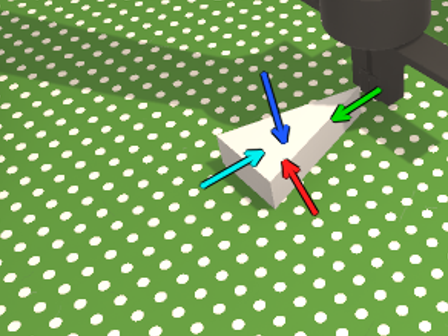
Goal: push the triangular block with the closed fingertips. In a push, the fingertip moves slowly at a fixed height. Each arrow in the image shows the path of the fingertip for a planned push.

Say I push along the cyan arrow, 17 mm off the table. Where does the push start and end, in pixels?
From (202, 185) to (261, 152)

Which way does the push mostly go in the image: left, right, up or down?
right

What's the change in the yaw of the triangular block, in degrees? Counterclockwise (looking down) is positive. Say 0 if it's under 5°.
0
